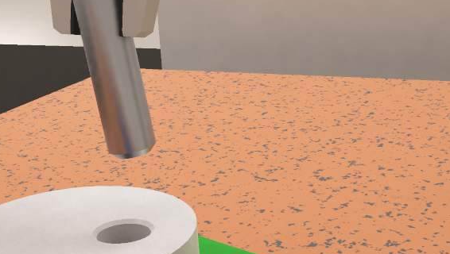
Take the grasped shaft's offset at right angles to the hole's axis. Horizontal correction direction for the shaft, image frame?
left
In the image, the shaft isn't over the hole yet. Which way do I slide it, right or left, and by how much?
Left, 5 mm
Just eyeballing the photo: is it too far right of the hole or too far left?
It's too far right.
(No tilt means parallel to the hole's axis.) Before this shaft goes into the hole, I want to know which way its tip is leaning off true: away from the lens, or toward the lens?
Toward the lens
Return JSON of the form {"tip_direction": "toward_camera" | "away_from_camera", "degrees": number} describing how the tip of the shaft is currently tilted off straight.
{"tip_direction": "toward_camera", "degrees": 4}
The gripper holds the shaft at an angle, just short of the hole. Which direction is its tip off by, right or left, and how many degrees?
Right, 7 degrees
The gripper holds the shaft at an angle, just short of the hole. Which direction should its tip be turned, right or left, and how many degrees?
Left, 7 degrees
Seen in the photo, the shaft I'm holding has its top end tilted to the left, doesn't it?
Yes
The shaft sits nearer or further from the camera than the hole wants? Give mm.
Nearer, 1 mm.
